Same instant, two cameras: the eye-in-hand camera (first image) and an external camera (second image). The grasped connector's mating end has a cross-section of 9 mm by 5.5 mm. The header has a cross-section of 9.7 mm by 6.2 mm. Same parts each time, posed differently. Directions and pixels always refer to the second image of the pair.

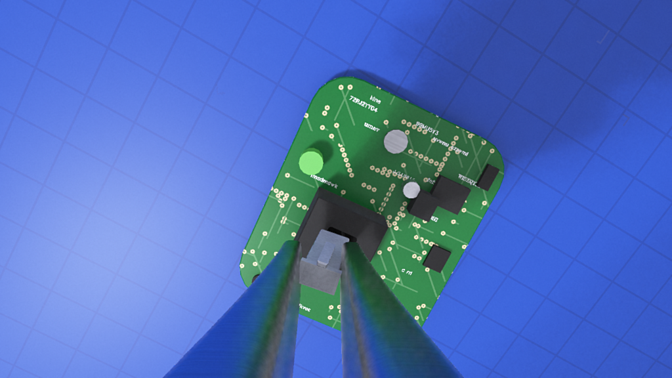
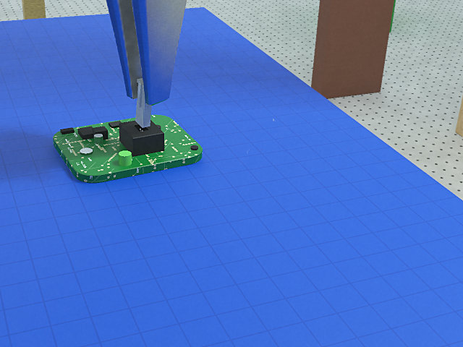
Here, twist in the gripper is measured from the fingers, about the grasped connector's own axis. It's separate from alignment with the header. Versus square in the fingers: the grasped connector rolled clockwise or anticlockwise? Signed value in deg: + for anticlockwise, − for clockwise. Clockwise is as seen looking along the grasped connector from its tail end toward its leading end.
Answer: -15
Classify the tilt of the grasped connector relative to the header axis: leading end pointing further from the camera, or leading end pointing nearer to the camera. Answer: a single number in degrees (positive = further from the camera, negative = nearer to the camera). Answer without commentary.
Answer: 7
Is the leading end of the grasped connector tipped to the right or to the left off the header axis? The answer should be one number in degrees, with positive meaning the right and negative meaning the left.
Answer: -5
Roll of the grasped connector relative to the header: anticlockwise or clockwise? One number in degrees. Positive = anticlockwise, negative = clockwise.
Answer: 8
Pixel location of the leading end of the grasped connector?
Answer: [142, 123]
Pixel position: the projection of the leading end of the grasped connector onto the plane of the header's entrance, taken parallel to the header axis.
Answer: [142, 129]

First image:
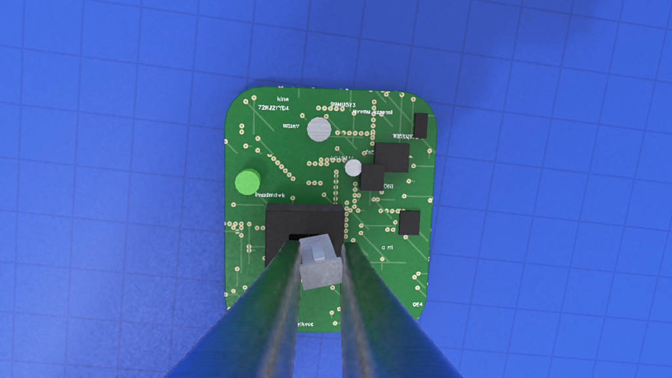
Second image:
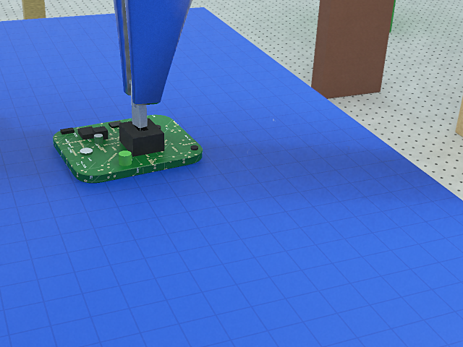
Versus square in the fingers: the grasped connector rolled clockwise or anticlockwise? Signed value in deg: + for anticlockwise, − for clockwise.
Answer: 12
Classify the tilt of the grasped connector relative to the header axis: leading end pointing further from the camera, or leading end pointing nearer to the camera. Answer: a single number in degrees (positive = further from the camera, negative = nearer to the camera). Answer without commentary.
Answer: -1
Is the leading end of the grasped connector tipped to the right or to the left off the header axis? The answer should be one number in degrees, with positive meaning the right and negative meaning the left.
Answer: 1
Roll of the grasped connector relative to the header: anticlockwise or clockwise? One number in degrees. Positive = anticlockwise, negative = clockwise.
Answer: 11
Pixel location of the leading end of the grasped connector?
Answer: [139, 125]
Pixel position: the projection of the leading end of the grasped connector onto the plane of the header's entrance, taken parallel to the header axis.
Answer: [139, 125]

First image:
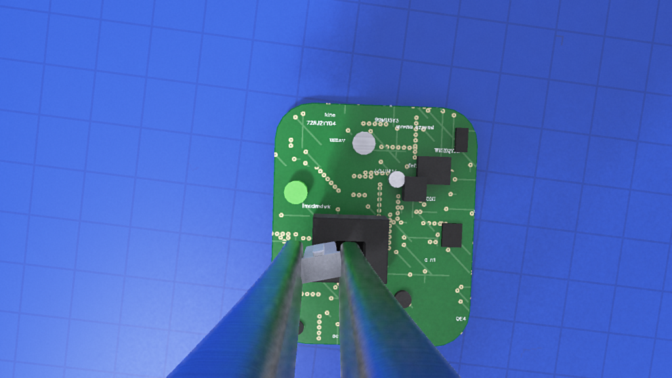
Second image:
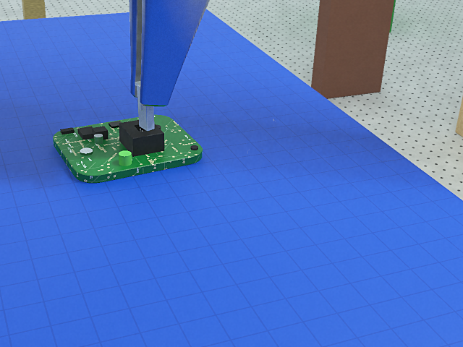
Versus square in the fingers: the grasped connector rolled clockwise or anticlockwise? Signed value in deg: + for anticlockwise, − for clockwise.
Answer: 12
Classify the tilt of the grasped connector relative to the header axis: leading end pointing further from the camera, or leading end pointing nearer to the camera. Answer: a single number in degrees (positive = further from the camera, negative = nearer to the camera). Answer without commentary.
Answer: 1
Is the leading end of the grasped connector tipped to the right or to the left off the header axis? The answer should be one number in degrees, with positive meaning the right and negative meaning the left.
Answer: 2
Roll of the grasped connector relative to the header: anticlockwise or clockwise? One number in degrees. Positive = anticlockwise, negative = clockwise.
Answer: 12
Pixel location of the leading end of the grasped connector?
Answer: [146, 127]
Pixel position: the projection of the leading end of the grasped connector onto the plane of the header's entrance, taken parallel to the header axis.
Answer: [146, 133]

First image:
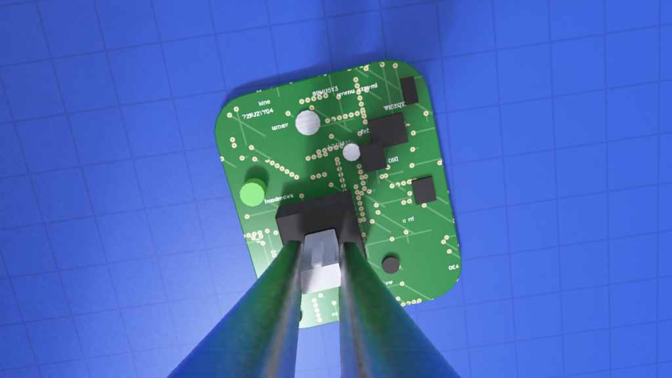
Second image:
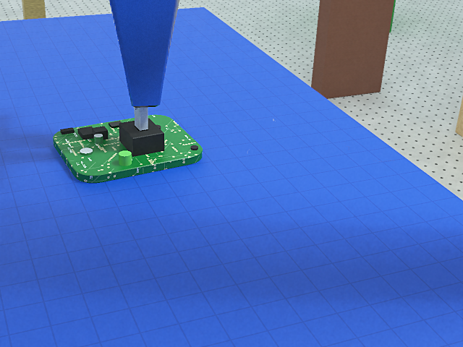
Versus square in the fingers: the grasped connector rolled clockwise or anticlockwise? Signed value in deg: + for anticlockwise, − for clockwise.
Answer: 16
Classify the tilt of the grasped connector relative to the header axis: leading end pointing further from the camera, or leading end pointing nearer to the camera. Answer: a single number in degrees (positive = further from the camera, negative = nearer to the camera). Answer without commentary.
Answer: 0
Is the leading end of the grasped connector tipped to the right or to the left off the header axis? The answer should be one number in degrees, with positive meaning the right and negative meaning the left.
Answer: 0
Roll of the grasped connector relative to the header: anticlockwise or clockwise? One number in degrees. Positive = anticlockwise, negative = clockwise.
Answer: 0
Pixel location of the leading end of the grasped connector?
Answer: [141, 127]
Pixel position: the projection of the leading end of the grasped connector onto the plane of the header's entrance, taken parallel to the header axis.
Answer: [141, 127]
